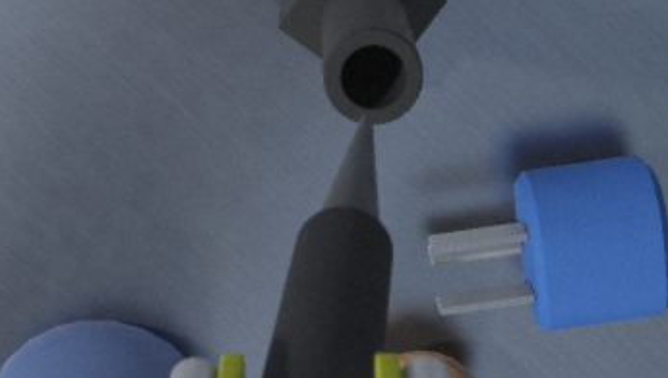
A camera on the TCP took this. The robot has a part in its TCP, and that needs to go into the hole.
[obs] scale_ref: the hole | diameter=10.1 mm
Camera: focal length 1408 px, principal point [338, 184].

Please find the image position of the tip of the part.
[366, 120]

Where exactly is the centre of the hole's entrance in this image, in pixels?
[373, 77]

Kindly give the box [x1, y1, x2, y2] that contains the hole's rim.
[340, 44, 406, 109]

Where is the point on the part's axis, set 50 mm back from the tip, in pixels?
[340, 273]

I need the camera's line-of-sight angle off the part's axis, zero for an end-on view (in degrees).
20°

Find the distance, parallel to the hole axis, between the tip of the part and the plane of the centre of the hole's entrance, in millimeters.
Unclear when looking along the axis: probably 6 to 28 mm. A look from the side would settle it.

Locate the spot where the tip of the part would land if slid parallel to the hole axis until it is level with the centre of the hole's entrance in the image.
[363, 94]

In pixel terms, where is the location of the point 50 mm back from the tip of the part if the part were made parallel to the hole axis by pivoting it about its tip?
[384, 245]

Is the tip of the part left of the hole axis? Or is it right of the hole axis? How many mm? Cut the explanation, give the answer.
Left, 2 mm

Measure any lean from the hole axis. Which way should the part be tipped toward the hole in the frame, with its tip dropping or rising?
dropping

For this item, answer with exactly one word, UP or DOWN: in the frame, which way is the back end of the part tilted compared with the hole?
DOWN

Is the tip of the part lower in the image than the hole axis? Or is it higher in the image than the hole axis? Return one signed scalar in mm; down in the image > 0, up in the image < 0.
3

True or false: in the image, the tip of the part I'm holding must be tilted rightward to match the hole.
False

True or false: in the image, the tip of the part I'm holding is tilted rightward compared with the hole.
True
